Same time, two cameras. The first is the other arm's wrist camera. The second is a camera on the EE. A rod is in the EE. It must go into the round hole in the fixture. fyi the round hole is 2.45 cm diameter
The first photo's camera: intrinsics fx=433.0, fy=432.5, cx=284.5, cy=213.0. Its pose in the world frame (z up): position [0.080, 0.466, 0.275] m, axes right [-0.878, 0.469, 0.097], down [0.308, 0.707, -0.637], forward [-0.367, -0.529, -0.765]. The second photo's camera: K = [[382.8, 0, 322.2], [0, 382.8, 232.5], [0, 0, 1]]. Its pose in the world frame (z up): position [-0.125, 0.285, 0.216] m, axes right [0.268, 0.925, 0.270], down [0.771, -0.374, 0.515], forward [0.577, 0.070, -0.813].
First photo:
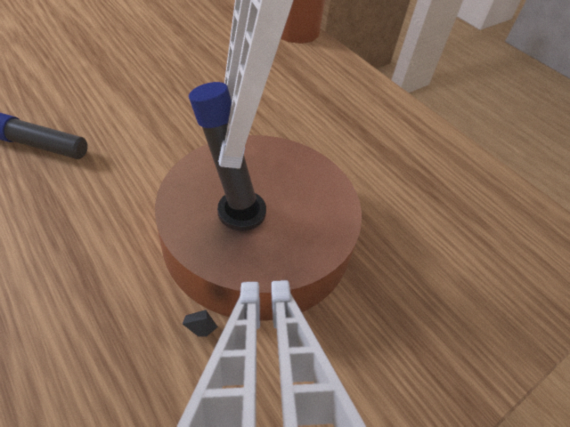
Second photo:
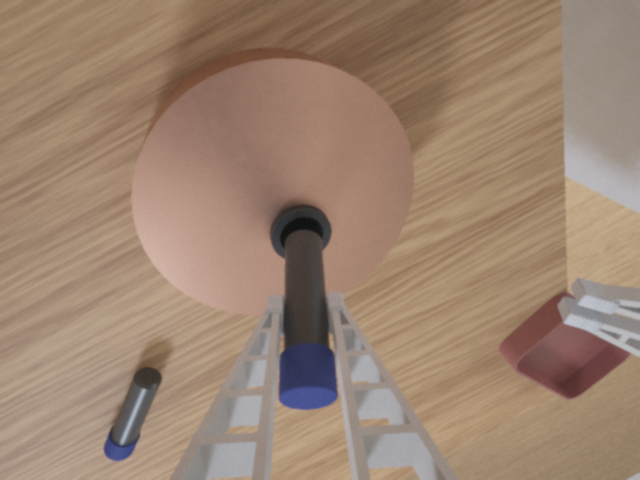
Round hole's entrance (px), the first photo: (242, 207)
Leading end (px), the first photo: (242, 202)
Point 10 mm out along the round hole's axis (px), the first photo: (242, 197)
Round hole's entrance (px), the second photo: (302, 236)
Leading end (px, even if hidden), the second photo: (303, 240)
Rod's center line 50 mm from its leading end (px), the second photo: (306, 322)
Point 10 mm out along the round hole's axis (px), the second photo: (306, 246)
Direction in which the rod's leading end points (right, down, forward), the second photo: [-0.06, -0.71, 0.70]
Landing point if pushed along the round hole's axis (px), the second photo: (301, 235)
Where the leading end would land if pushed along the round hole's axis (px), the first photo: (242, 206)
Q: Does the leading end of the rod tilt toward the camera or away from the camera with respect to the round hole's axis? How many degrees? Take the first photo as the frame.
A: Toward, 10°
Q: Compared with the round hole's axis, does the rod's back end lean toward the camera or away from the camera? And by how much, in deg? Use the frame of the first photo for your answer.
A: Away, 10°
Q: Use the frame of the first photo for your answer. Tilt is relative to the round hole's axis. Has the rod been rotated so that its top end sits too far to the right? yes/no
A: no
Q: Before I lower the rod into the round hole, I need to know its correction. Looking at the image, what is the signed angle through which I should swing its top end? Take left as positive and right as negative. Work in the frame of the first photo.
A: -15°
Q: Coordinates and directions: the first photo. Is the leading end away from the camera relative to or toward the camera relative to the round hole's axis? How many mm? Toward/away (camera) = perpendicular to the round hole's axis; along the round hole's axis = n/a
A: 0 mm
